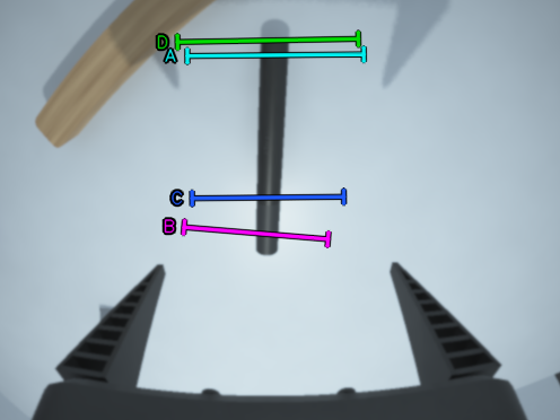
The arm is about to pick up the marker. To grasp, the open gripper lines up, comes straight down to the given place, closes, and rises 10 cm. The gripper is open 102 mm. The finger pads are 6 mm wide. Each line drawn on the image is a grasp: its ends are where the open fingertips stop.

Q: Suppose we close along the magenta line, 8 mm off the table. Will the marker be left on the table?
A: No.
